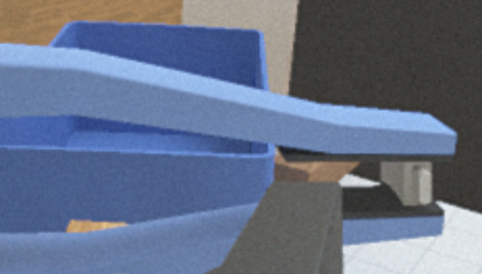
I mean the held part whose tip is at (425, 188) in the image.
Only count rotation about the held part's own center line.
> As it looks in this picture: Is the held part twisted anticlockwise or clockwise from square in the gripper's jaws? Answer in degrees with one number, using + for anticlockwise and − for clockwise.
+7
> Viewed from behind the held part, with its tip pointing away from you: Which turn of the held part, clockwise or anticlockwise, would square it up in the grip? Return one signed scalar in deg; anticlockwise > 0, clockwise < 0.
+7
